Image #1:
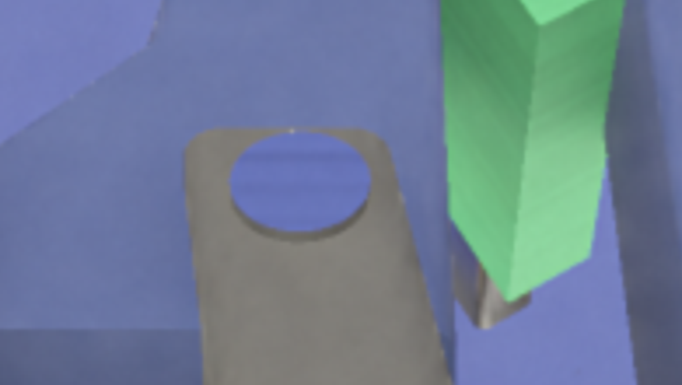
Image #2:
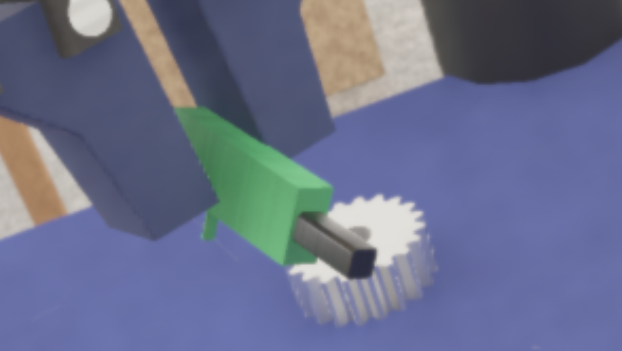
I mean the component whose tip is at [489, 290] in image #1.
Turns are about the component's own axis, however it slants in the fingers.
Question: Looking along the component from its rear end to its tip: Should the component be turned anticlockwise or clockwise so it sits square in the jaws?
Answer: Clockwise

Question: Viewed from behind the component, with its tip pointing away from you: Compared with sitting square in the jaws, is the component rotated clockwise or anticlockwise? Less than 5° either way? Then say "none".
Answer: Anticlockwise
